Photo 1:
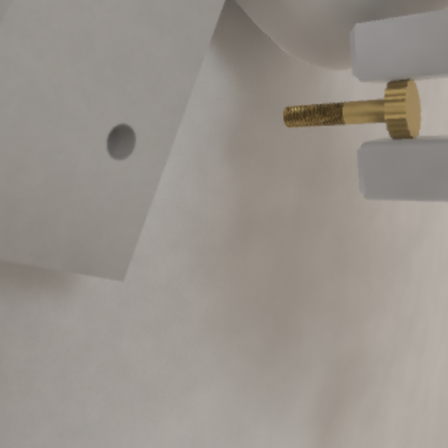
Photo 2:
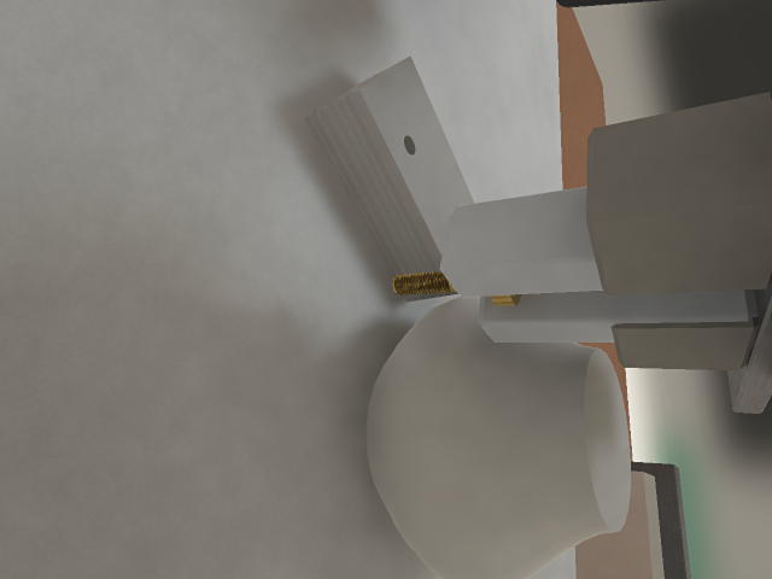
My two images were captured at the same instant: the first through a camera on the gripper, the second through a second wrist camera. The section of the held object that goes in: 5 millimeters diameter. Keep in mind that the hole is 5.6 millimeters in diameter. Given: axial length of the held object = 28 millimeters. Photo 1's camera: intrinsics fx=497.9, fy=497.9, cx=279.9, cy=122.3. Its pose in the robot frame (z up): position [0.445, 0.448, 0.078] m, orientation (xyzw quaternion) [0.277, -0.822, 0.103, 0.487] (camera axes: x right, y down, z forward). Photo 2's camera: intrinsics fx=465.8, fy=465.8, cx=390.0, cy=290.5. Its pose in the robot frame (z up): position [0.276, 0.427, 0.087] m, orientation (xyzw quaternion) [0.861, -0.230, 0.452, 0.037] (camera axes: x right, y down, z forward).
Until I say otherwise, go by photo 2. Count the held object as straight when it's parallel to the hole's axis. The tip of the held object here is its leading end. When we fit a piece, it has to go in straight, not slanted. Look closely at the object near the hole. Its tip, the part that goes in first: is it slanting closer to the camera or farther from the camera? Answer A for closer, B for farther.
A
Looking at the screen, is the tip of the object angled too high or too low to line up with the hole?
Too high
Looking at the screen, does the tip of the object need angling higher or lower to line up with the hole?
Lower
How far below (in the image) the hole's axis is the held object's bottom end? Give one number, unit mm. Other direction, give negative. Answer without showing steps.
33.3
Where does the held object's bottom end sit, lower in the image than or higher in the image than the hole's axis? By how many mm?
Lower, 33.3 mm
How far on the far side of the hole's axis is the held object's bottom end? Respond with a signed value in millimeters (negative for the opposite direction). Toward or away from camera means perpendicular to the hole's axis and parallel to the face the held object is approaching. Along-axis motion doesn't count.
-29.7
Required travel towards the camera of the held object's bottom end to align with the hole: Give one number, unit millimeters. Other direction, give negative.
-29.7
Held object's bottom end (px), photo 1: (287, 117)
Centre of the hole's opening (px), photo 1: (121, 142)
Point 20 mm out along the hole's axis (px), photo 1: (228, 160)
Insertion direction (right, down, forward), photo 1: [-0.86, -0.10, 0.50]
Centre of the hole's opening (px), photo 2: (409, 145)
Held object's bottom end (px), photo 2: (397, 285)
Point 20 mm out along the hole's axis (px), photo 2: (473, 119)
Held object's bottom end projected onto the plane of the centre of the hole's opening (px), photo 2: (387, 287)
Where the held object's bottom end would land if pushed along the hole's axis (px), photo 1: (275, 115)
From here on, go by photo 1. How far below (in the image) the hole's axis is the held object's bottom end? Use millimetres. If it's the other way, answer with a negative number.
-8.4
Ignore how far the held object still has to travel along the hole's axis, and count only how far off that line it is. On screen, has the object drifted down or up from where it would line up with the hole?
Up
